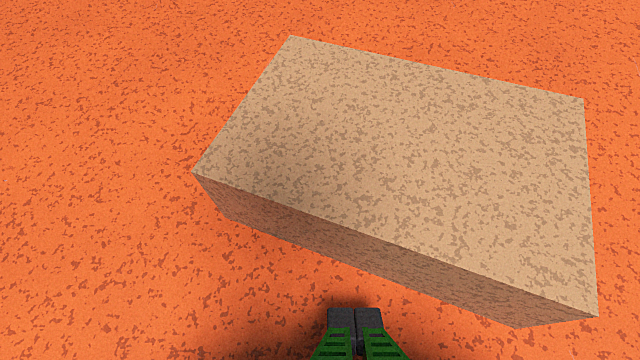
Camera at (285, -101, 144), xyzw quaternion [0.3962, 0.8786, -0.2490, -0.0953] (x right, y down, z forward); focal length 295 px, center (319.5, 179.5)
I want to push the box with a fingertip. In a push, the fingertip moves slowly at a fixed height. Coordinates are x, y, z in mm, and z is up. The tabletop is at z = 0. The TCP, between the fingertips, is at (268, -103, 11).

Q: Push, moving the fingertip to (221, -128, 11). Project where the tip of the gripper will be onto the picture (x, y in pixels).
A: (372, 202)

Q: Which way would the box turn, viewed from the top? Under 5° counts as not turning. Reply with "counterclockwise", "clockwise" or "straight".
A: straight
